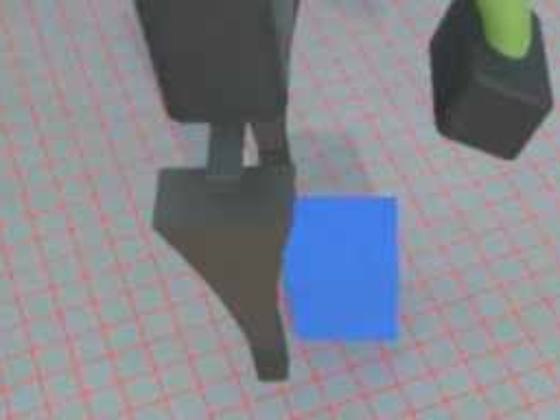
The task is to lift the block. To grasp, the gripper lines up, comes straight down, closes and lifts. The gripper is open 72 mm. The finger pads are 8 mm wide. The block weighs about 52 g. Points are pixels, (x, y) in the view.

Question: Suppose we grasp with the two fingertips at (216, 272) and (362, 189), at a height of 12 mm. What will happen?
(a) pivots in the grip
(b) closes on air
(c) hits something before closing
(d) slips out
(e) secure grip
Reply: b
